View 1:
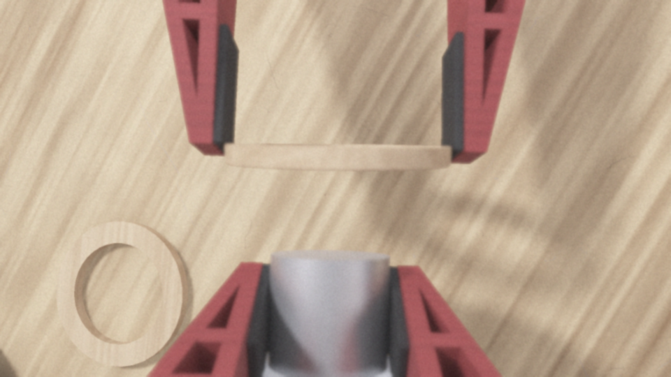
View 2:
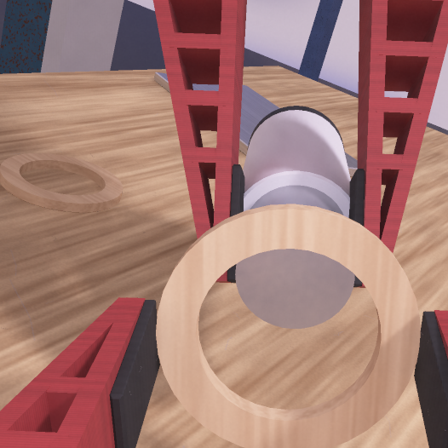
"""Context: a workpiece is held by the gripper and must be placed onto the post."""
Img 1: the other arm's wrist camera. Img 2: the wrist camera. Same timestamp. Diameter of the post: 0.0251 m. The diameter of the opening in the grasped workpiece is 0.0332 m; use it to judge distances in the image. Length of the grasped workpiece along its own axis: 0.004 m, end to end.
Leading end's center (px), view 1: (337, 164)
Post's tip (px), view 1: (330, 254)
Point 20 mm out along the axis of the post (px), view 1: (332, 160)
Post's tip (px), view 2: (295, 276)
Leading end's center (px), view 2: (288, 328)
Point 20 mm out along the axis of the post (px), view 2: (294, 325)
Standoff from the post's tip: 19.2 mm
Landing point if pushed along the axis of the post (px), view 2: (289, 281)
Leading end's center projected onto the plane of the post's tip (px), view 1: (335, 254)
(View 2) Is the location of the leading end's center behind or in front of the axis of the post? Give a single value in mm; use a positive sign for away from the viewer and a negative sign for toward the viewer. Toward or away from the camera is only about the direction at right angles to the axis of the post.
1.2
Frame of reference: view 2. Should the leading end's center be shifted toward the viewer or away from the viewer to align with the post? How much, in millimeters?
1.2 mm toward
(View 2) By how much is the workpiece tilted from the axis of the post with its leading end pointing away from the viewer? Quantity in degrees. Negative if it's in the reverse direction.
7
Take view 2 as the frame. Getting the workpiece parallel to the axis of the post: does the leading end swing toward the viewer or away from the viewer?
Toward
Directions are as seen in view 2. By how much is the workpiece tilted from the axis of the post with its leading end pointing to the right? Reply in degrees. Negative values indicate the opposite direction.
-1
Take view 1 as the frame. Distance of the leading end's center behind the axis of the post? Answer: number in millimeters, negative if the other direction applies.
1.2
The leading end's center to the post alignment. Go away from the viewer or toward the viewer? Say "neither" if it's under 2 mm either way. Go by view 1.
neither
